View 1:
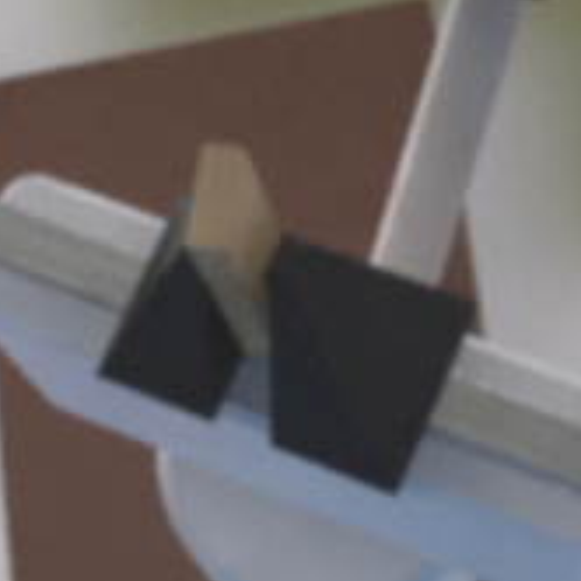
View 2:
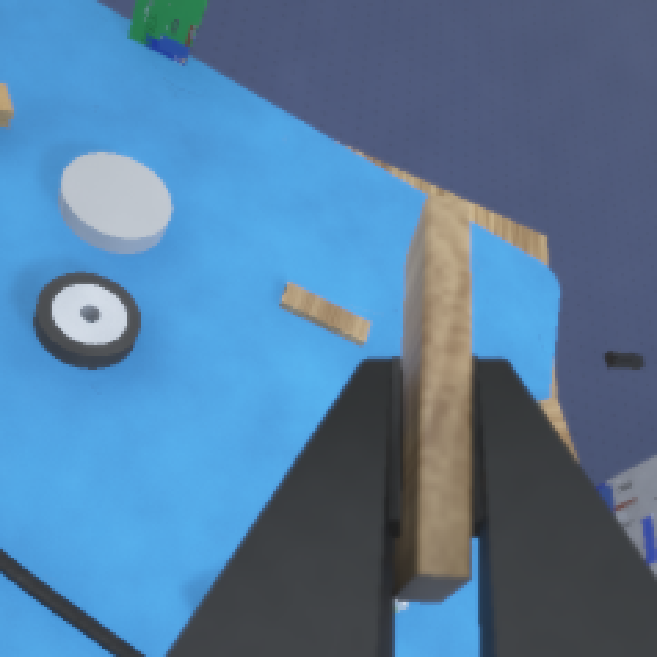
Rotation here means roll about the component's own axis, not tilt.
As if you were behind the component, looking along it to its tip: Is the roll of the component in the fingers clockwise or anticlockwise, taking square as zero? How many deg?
13.9° clockwise
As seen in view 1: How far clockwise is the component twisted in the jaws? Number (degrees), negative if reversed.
-13.9
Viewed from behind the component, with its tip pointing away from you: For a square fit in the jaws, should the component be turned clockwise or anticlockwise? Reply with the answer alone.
anticlockwise
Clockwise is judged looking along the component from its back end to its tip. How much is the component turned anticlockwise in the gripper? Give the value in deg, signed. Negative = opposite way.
-13.9
